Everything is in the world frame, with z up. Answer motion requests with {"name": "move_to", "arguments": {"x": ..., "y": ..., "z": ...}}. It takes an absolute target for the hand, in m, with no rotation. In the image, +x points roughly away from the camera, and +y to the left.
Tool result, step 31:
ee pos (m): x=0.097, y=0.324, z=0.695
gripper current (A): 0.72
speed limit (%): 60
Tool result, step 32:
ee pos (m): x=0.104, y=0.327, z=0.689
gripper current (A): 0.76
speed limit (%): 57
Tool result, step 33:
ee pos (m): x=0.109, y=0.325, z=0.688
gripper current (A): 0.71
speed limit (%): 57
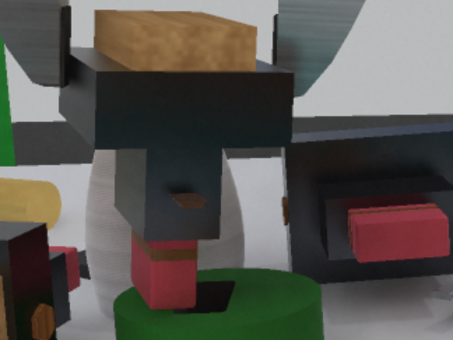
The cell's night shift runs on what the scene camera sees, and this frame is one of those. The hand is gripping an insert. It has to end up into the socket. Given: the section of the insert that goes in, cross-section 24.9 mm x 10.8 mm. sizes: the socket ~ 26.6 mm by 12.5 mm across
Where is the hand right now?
x=0.109, y=0.325, z=0.688

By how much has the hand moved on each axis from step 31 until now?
x=0.012, y=0.001, z=-0.007

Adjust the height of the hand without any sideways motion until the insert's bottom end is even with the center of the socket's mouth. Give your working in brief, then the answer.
Now at x=0.109, y=0.325, z=0.688
Move by x=0.000, y=0.000, z=-0.001
x: 0.109 + 0.000 = 0.109
y: 0.325 + 0.000 = 0.325
z: 0.688 - 0.001 = 0.687
So: {"name": "move_to", "arguments": {"x": 0.109, "y": 0.325, "z": 0.687}}
